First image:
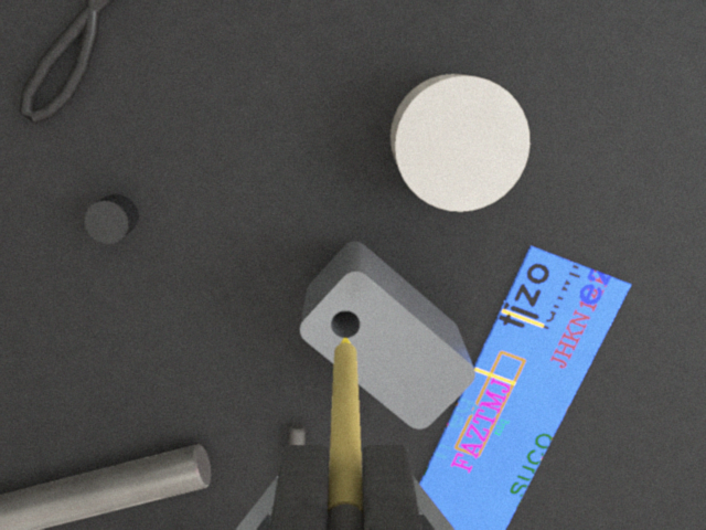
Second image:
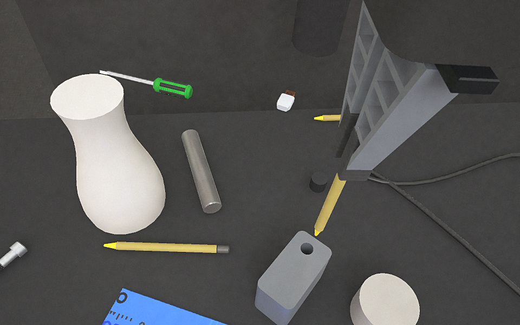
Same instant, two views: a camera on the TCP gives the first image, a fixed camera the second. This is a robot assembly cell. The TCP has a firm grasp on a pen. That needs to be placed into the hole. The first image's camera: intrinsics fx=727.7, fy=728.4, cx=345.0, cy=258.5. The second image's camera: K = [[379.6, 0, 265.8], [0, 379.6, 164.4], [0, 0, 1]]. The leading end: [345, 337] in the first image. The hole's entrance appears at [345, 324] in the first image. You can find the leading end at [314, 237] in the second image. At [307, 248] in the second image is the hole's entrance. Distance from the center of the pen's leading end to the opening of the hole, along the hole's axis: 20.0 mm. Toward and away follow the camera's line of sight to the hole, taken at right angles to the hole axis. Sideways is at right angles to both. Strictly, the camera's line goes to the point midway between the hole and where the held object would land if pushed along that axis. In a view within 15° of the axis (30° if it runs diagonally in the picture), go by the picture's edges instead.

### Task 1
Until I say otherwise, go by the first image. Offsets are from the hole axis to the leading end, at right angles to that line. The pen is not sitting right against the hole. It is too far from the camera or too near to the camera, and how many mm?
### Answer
Too near to the camera, by 3.0 mm.
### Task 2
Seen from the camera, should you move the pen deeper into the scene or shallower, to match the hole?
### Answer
Deeper
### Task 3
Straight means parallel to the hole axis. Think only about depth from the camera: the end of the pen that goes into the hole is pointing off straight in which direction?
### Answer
Away from the camera
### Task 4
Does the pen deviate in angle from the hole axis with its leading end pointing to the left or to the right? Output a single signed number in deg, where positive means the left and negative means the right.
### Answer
0
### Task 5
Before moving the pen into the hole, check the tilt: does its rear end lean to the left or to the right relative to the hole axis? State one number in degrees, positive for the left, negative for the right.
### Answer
0
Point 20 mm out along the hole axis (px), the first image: [345, 345]
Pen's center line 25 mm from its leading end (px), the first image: [345, 364]
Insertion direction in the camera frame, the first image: [0.00, -0.27, 0.96]
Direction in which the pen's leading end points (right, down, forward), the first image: [0.00, -0.23, 0.97]
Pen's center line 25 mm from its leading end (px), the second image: [322, 220]
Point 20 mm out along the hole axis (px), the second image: [311, 237]
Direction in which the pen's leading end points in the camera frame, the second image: [-0.11, 0.62, 0.77]
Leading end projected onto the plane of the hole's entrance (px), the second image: [310, 248]
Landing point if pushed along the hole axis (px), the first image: [345, 316]
